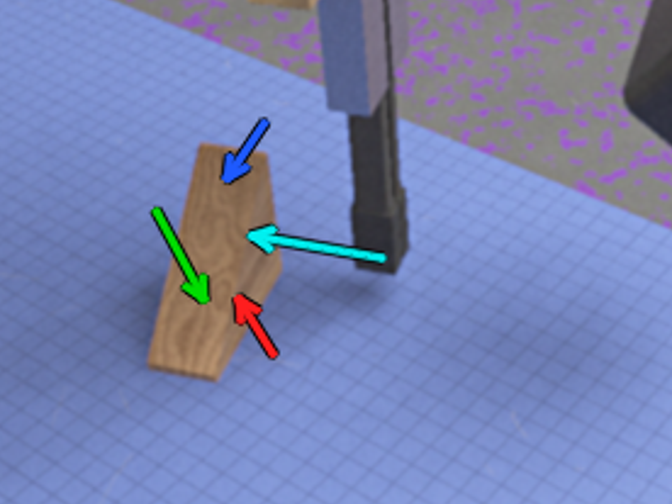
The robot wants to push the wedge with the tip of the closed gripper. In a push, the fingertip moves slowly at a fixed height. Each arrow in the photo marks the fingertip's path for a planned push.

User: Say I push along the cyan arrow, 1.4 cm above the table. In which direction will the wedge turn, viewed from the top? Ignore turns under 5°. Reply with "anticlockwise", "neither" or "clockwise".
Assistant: anticlockwise
